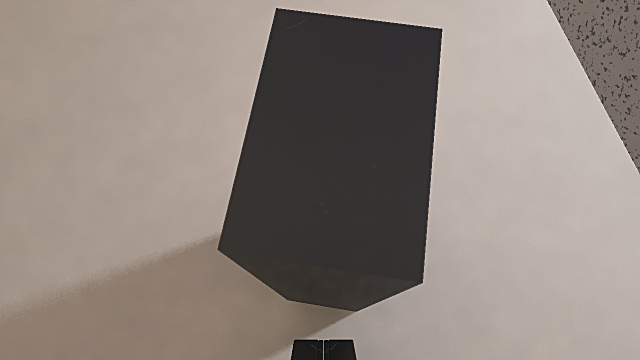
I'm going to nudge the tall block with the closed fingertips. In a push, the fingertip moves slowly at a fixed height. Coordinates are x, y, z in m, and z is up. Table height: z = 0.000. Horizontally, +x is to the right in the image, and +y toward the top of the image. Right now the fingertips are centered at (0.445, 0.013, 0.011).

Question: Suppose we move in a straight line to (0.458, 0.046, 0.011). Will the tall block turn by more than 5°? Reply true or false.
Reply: true

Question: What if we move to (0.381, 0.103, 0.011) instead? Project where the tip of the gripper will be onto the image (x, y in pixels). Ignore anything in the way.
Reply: (184, 141)
